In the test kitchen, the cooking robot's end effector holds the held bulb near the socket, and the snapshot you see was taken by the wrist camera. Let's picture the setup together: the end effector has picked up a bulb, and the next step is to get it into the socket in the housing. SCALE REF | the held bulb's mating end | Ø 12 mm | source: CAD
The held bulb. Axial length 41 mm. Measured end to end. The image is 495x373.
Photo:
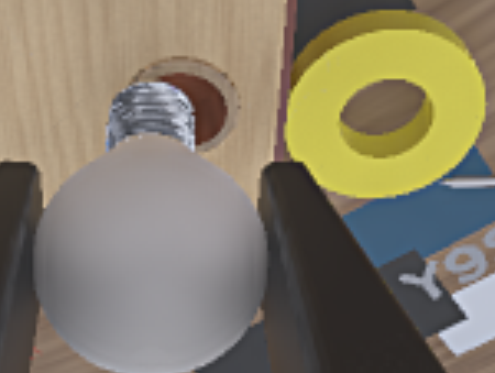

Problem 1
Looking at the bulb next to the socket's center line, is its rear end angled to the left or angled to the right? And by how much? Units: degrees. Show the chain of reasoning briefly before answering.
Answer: Leading end at (150, 111)
30 mm back along its center line: (150, 277)
If it were straight, that would be at (128, 263)
The difference has a component of 23.4 px to the right
At about 8.95 px/mm, that's 23.4 / 8.95 = 2.6 mm
Its rear end leans asin(2.6 / 30) = 5° that way, so its leading end points to the left
Final answer: Right, 5°
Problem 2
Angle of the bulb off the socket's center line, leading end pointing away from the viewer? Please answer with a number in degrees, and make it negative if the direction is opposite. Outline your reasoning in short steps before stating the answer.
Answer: Leading end at (150, 111)
30 mm back along its center line: (150, 277)
If it were straight, that would be at (128, 263)
The difference has a component of 12.8 px away from the viewer
At about 6.0 px/mm, that's 12.8 / 6.0 = 2.1 mm
Its rear end leans asin(2.1 / 30) = 4° that way, so its leading end points toward the viewer
Final answer: -4
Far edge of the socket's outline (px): (177, 147)
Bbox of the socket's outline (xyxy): [136, 73, 227, 147]
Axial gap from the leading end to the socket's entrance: 0.8 mm
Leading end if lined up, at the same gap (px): (181, 114)
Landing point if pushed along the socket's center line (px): (150, 108)
